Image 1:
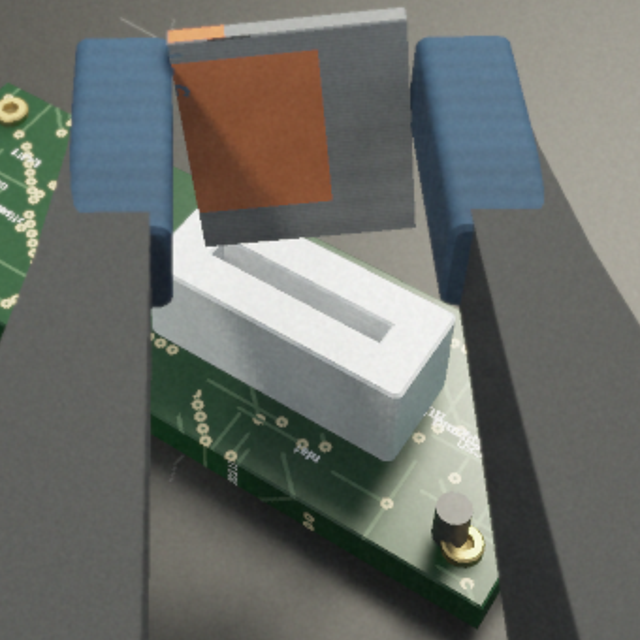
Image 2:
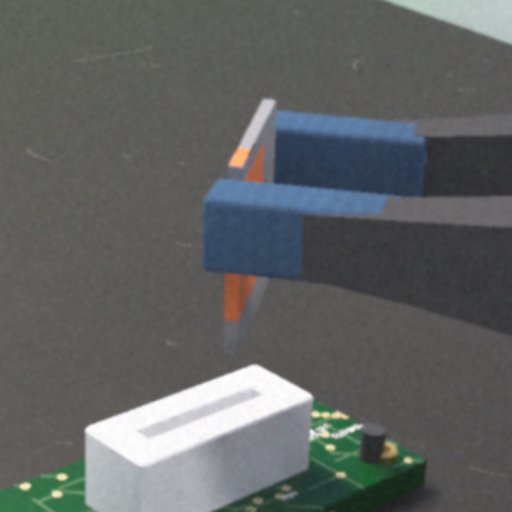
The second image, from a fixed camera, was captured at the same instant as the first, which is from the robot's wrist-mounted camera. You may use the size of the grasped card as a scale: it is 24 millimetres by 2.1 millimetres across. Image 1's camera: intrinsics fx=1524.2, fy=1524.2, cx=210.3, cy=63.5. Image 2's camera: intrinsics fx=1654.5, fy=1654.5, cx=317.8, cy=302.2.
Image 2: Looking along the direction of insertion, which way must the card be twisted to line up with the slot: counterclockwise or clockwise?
clockwise

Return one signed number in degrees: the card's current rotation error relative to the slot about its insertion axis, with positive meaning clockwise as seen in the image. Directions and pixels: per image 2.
-36

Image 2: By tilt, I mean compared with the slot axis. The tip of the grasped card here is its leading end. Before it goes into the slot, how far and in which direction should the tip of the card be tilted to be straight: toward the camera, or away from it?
6° toward the camera

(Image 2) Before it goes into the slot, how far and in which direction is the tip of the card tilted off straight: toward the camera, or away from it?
6° away from the camera

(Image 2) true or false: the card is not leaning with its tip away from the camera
false

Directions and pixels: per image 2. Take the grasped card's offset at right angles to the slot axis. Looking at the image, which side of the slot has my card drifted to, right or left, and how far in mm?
Right, 6.4 mm

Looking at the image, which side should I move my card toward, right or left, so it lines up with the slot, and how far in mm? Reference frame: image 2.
Left, 6.4 mm

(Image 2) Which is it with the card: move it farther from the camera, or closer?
Move it farther from the camera, 1.1 mm.

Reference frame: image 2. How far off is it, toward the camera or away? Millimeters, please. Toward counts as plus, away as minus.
+1.1 mm

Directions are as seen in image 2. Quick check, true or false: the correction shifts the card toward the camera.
False
